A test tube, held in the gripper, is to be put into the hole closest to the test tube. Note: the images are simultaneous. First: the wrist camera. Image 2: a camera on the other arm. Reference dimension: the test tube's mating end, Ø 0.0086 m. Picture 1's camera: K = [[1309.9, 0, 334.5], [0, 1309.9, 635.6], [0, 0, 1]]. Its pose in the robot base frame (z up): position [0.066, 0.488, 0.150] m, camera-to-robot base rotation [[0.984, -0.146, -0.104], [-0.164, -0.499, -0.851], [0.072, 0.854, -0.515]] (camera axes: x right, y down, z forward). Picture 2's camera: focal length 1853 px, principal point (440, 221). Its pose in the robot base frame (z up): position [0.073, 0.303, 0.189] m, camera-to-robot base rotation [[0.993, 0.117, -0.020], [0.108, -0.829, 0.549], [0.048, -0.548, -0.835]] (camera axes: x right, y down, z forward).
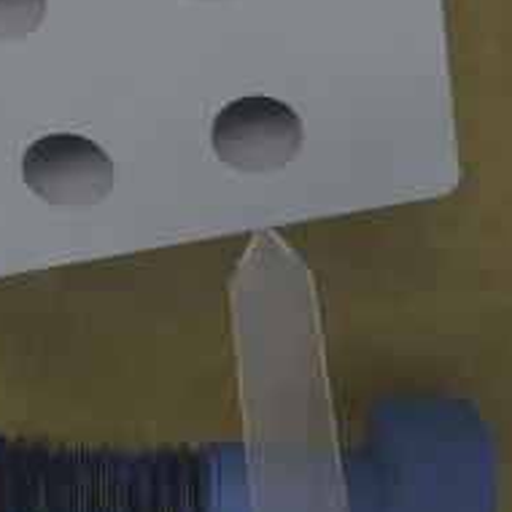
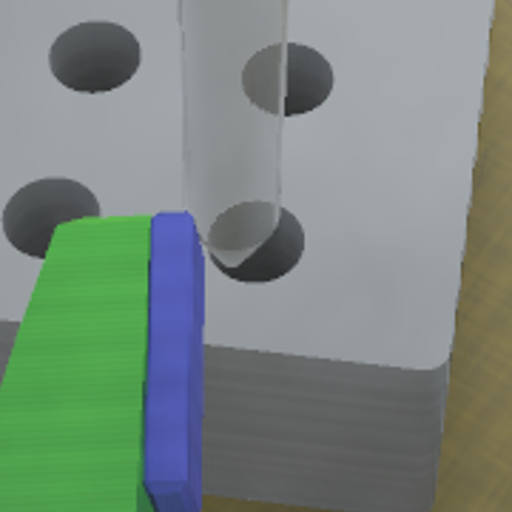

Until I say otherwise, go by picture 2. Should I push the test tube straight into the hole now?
No. Tilt the test tube's back end 3° left, pivoting on its tip. Shift the test tube 2 mm right and 6 mm away from the camera. Then push it straight in.
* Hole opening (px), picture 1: (257, 136)
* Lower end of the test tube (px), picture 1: (265, 235)
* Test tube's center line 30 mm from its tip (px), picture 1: (292, 450)
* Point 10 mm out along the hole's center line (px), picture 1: (261, 201)
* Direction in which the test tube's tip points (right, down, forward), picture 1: [-0.11, -0.83, 0.54]
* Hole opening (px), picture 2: (256, 241)
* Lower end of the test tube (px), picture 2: (232, 257)
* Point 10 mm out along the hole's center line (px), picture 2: (252, 184)
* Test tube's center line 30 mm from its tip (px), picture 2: (233, 52)
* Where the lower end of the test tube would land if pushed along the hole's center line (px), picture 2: (235, 297)
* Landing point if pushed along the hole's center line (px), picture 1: (262, 188)
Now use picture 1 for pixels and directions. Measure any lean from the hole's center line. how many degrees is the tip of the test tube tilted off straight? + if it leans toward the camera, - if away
-2°
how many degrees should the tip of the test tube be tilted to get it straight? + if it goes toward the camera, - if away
+2°
